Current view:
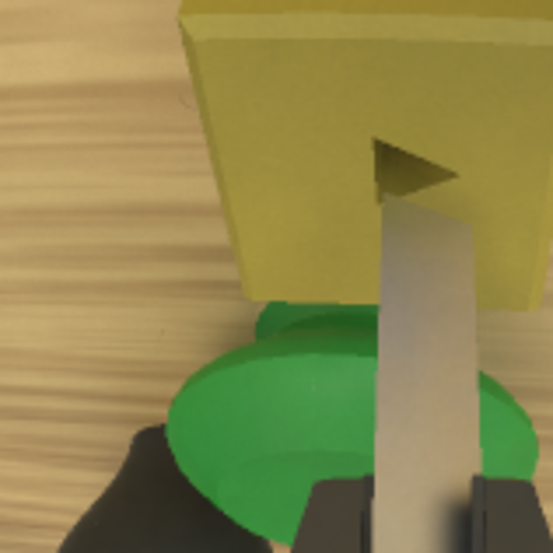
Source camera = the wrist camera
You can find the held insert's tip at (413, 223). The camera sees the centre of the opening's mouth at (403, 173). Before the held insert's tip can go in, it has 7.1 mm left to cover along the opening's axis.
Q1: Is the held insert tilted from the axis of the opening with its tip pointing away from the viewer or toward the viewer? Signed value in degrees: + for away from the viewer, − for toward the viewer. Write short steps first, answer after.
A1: If it were straight, the held insert would be seen about 50° from end-on
It's seen about 49° from end-on
Its rear end leans 50 - 49 = 1° toward the viewer, so its tip points away from the viewer
So: 1
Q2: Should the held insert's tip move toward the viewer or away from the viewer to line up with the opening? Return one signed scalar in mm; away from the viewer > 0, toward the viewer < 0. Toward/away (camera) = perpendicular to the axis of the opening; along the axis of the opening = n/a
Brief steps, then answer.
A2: Tip at (413, 223), opening at (403, 173)
Gap along the axis ≈ 7.1 mm
Pushed straight in, it lands at (417, 173)
Its miss has a component of 0.8 px toward the viewer
Scale that way ≈ 6.29 px/mm
Offset = 0.8 / 6.29 = 0.1 mm
So: 0.1
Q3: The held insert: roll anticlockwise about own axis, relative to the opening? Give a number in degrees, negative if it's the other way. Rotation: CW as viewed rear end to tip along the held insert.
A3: 0
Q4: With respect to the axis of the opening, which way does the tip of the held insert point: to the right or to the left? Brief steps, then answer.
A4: Tip at (413, 223)
30 mm back along its center line: (412, 487)
If it were straight, that would be at (394, 487)
The difference has a component of 17.2 px to the right
At about 11.48 px/mm, that's 17.2 / 11.48 = 1.5 mm
Its rear end leans asin(1.5 / 30) = 3° that way, so its tip points to the left
So: Left
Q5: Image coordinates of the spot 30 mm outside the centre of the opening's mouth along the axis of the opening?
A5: (383, 415)
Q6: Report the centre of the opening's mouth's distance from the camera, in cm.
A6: 10.6 cm
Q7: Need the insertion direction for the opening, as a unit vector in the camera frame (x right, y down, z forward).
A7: [0.05, -0.87, 0.50]
